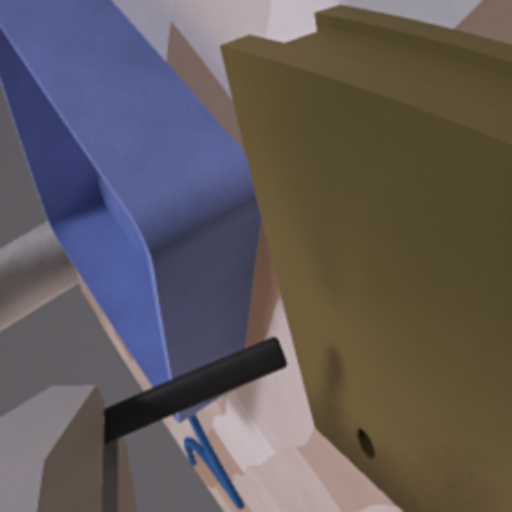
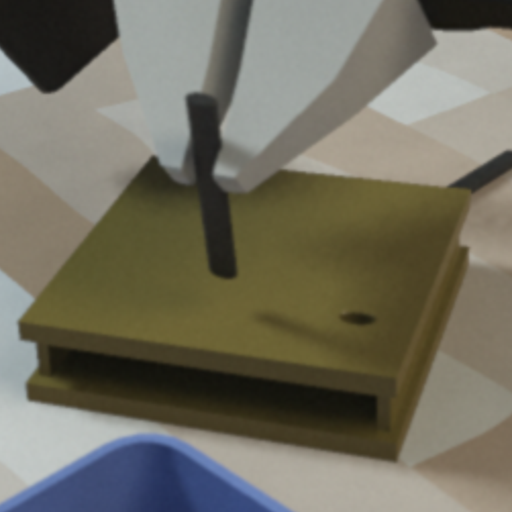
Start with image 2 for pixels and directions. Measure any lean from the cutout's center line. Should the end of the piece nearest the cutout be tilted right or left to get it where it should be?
left

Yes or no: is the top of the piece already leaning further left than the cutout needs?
yes

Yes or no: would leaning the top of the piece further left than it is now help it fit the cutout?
no

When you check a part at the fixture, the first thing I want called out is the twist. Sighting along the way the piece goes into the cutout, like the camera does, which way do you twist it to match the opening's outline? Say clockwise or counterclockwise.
counterclockwise

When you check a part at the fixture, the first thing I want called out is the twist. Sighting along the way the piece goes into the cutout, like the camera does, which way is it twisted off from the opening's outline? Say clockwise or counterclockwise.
clockwise

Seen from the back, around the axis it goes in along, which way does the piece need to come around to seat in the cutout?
Counterclockwise

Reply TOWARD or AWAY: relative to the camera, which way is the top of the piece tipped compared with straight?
TOWARD

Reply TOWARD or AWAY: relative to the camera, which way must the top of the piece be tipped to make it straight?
AWAY

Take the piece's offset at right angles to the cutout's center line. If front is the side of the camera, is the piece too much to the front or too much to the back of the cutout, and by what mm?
Too much to the back, 4.8 mm.

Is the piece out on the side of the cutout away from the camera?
Yes

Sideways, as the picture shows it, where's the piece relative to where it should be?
Too far left

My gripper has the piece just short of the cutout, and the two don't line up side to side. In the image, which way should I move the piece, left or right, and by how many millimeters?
Right, 29.3 mm

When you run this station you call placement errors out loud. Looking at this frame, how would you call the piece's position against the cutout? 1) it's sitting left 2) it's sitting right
1
